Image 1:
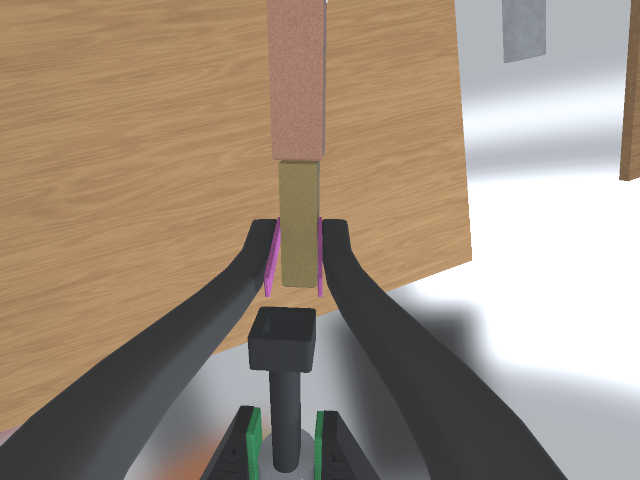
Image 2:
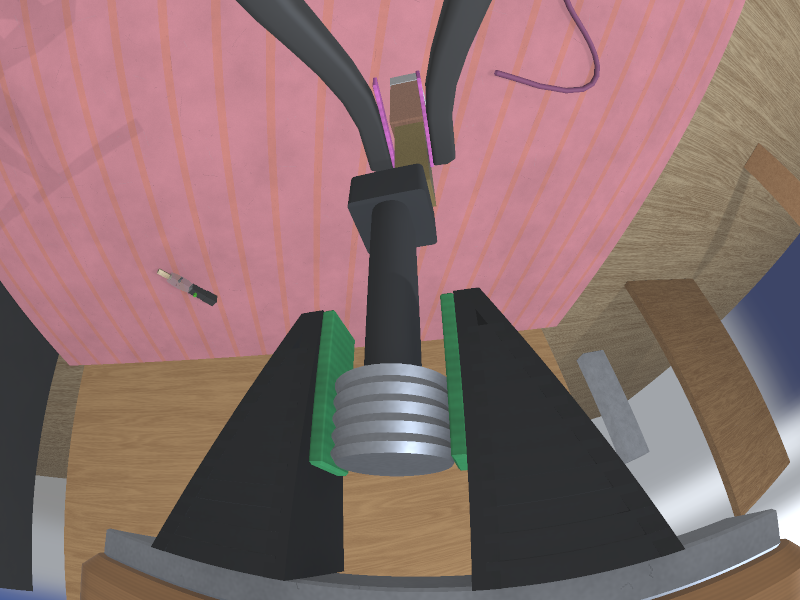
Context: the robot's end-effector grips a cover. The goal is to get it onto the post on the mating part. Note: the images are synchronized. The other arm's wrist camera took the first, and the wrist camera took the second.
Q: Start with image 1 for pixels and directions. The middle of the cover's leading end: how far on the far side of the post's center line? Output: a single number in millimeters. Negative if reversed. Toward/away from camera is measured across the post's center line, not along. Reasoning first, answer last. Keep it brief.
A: Image 1: leading end at [283, 322], post at [301, 281]
Image 2: leading end at [394, 196], post at [416, 198]
Let g be the gap along the axis, d the offset away from image 1's camera, and s the offset to the right in image 1
s ≈ -5.3 mm
In image 1 it looks 11.7 mm out along the axis: 0.89 g - 0.45 d - 0.01 s = 11.7
In image 2 it looks -0.7 mm out along the axis: 0.63 g + 0.78 d - 0.01 s = -0.7
Solving: g = 8.9 mm, d = -8.2 mm
Final answer: -8.2
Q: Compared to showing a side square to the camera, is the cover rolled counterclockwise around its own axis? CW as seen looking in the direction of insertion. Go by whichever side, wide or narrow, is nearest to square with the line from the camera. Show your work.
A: Across its leading end, its midline runs from [253, 320] to [314, 323]
Square to the camera, that would run from [253, 323] to [314, 320]
So it's rolled about 10° counterclockwise
Final answer: Yes
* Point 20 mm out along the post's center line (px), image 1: [301, 337]
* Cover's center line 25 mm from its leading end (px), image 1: [285, 391]
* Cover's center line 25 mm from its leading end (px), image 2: [394, 273]
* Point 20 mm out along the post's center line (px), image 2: [419, 249]
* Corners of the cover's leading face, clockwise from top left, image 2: [349, 177], [421, 161], [435, 216], [370, 227]
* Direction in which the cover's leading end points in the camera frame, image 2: [0.00, -0.83, 0.56]
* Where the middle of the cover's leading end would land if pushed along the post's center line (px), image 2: [394, 176]
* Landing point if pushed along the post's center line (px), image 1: [283, 294]
